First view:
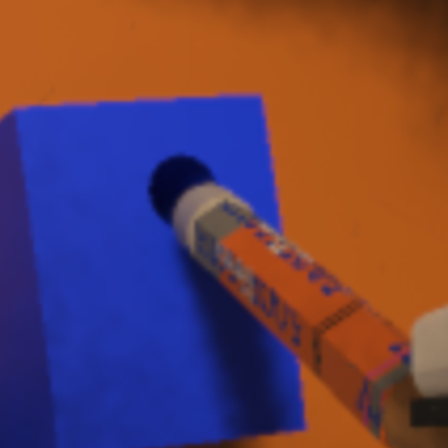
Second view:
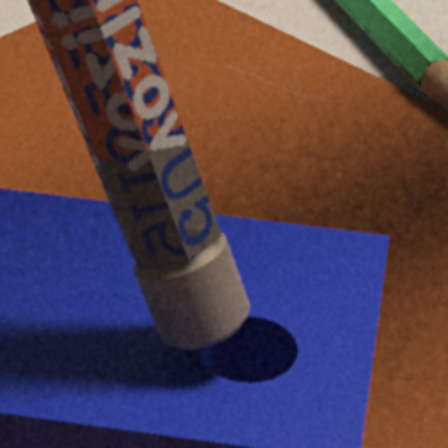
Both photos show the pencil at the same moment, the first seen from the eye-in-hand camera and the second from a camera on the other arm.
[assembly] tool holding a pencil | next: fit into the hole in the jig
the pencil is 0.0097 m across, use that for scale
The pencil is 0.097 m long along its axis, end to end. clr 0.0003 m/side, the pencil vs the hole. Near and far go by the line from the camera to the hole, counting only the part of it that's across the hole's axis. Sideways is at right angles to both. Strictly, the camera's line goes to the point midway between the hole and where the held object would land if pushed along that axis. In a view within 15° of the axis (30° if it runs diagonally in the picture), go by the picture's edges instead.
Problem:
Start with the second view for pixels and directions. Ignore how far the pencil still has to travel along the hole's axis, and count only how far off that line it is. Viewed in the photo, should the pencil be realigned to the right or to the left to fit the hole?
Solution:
Right
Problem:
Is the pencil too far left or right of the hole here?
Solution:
left
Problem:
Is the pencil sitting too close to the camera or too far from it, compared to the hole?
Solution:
Too close
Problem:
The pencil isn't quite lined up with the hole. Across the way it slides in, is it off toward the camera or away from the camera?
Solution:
toward
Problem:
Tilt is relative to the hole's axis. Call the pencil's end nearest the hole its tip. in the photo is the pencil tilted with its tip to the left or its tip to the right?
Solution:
right
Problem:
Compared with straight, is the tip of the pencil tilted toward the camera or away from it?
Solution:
The tip is tilted 12.3° toward the camera.
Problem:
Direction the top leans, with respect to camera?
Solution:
Away from the camera.
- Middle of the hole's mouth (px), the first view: (184, 192)
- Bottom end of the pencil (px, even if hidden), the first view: (206, 218)
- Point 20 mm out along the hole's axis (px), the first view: (243, 165)
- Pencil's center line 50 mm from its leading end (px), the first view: (331, 329)
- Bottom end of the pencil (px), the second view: (207, 328)
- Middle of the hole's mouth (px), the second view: (248, 348)
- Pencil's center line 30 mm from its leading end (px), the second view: (99, 45)
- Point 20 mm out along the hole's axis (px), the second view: (255, 187)
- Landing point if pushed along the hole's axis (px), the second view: (207, 351)
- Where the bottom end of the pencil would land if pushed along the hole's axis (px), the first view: (197, 222)
